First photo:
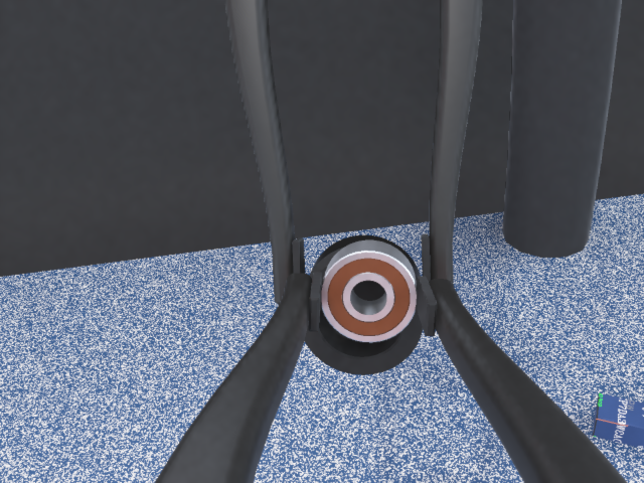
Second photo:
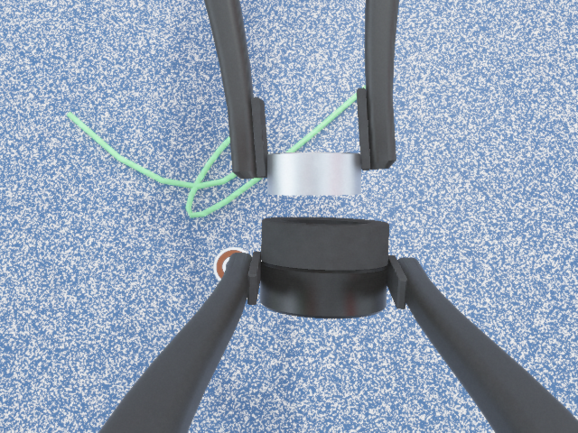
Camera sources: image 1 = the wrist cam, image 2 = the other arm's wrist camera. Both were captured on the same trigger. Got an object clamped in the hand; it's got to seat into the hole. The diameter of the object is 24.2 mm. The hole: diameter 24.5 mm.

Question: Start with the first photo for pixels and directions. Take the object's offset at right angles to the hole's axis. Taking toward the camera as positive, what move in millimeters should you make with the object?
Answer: -13.2 mm
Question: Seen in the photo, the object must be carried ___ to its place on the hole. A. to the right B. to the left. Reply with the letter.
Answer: B
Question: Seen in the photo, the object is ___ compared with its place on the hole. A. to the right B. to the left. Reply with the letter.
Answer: A
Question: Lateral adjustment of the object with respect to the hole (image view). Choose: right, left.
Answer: Left
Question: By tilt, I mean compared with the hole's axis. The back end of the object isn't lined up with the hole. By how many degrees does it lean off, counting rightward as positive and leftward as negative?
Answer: +1.6°
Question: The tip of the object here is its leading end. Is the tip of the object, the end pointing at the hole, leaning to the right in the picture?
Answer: No
